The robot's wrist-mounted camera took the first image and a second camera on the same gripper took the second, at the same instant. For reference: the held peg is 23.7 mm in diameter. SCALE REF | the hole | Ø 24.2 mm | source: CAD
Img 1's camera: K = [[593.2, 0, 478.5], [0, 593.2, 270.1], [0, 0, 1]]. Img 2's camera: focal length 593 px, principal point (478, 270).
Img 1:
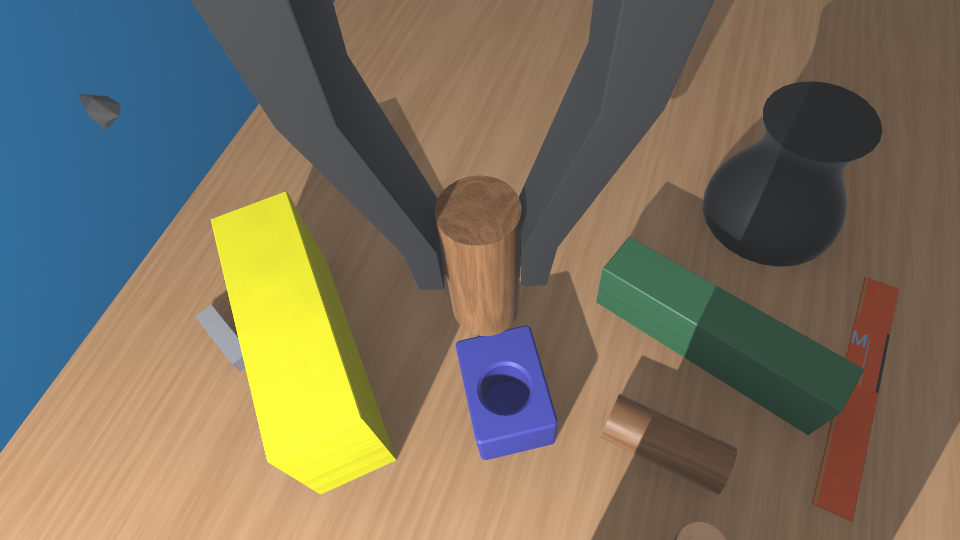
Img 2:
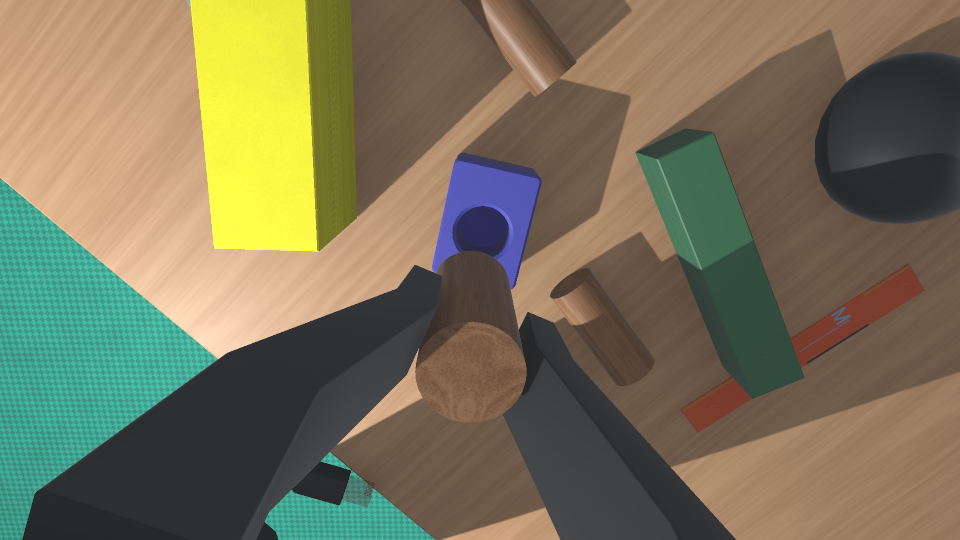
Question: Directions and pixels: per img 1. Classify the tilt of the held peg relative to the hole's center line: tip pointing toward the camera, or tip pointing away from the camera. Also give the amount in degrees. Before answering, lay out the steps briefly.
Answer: Tip at (485, 305)
50 mm back along its center line: (479, 225)
If it were straight, that would be at (474, 224)
The difference has a component of 1.3 px toward the camera
At about 2.87 px/mm, that's 1.3 / 2.87 = 0.5 mm
Its back end leans asin(0.5 / 50) = 1° that way, so its tip points away from the camera
Final answer: Away, 1°
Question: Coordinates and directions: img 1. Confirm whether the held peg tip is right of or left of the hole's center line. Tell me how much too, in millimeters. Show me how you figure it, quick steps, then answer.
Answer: Tip at (485, 305), hole at (505, 387)
Gap along the axis ≈ 86.1 mm
Pushed straight in, it lands at (498, 388)
Its miss has a component of 7.1 px left
Scale that way ≈ 2.08 px/mm
Offset = 7.1 / 2.08 = 3.4 mm
Final answer: Left, 3.4 mm
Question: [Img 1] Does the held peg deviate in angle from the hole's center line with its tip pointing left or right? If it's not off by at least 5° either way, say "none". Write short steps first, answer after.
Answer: Tip at (485, 305)
50 mm back along its center line: (479, 225)
If it were straight, that would be at (474, 224)
The difference has a component of 5.1 px right
At about 3.51 px/mm, that's 5.1 / 3.51 = 1.5 mm
Its back end leans asin(1.5 / 50) = 2° that way, so its tip points left
Final answer: none
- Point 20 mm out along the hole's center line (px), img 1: (503, 372)
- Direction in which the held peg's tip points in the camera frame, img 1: [0.05, 0.51, 0.86]
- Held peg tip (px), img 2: (470, 288)
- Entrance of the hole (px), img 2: (482, 233)
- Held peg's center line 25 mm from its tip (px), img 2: (470, 317)
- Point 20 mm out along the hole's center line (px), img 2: (482, 243)
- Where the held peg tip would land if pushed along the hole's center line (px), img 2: (475, 230)
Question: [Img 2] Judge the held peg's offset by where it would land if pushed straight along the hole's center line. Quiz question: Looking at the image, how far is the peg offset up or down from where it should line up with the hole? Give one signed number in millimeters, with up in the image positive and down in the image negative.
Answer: +1.4 mm
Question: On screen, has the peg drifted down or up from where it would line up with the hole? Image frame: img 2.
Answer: Up
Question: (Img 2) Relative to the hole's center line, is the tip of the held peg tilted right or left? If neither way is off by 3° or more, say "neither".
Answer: neither
